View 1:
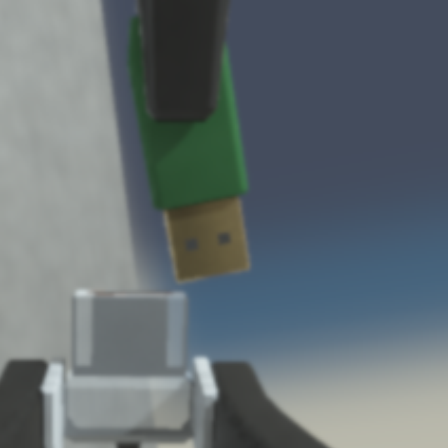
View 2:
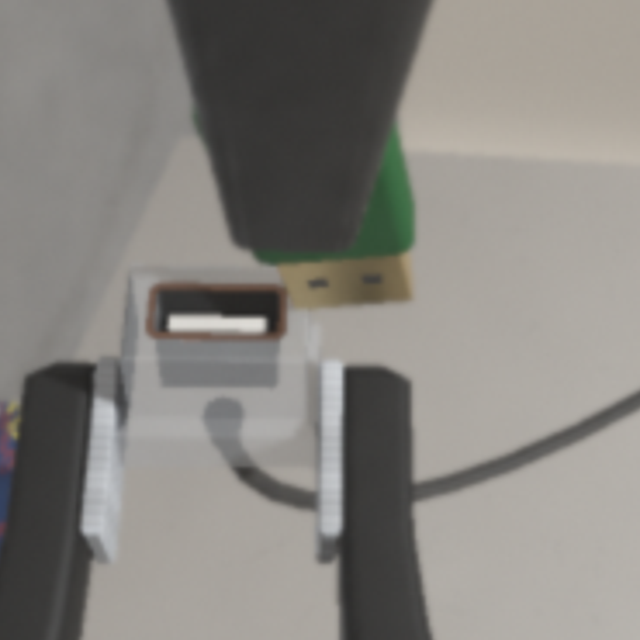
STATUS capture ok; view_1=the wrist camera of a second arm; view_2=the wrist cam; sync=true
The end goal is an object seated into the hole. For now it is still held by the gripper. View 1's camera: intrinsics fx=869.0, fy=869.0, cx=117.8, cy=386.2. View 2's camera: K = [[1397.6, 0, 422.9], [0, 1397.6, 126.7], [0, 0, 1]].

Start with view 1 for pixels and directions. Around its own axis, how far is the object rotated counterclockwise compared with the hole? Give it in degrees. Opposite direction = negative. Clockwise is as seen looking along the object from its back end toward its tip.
0
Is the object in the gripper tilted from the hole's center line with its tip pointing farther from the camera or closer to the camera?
farther
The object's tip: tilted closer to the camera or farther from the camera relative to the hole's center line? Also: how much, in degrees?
farther, 4°
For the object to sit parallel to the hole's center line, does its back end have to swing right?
yes
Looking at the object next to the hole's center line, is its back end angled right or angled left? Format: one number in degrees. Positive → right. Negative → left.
-11
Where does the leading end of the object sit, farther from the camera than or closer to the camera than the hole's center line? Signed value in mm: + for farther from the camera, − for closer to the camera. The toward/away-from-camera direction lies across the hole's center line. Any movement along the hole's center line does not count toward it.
2.0
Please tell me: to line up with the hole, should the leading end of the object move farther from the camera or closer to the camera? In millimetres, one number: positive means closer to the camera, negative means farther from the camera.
2.0
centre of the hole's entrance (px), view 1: (129, 293)
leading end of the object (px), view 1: (212, 274)
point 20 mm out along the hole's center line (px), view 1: (131, 167)
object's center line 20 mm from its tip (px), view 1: (191, 151)
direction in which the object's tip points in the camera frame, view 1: [0.19, 0.95, 0.24]
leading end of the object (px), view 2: (353, 286)
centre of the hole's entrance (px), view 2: (217, 311)
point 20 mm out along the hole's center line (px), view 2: (211, 200)
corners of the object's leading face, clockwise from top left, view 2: (295, 271), (412, 262), (413, 302), (294, 311)
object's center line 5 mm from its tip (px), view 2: (346, 263)
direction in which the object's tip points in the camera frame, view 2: [0.11, 0.54, 0.83]
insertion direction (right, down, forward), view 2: [-0.09, 0.60, 0.79]
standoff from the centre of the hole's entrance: 3.1 mm
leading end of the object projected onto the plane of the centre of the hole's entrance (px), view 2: (352, 302)
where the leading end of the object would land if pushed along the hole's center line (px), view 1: (211, 293)
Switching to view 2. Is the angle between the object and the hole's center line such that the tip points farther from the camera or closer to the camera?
farther
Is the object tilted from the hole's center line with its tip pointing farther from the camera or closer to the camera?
farther
